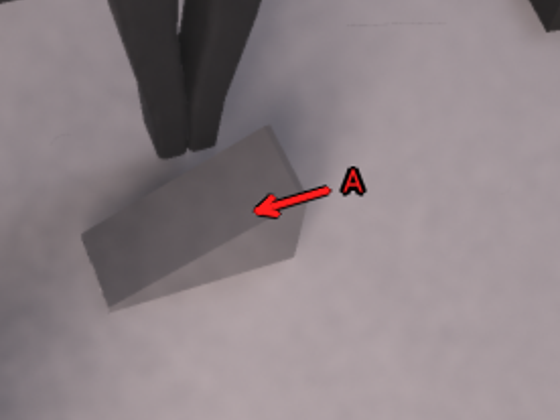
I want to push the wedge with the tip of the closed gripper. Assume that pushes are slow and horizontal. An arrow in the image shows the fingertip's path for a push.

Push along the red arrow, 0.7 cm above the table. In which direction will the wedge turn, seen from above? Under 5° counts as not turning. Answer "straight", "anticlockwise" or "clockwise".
straight
